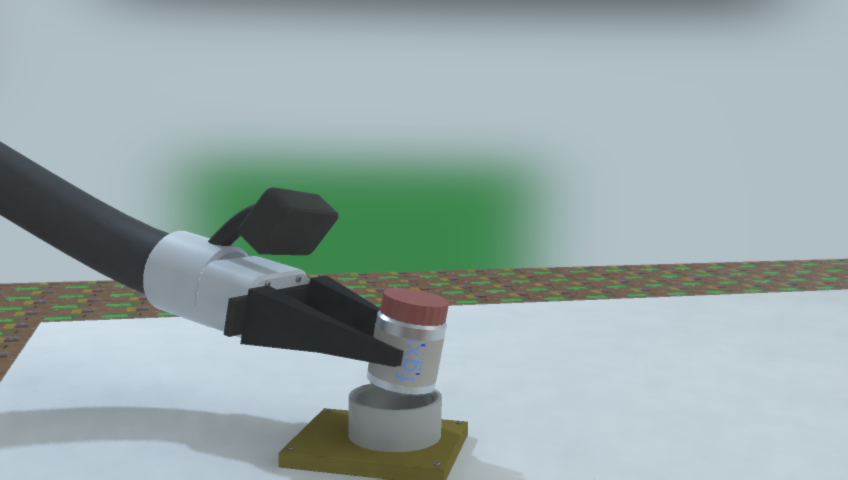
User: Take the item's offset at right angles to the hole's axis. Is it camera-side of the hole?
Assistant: Yes.
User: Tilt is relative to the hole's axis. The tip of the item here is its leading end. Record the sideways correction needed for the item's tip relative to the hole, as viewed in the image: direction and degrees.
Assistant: Right, 9.1°
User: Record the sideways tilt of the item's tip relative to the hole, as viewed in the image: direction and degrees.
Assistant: Left, 9.1°
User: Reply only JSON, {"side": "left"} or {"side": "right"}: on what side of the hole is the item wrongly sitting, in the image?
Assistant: {"side": "right"}
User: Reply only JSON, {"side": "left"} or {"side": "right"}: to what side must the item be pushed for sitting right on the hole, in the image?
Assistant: {"side": "left"}
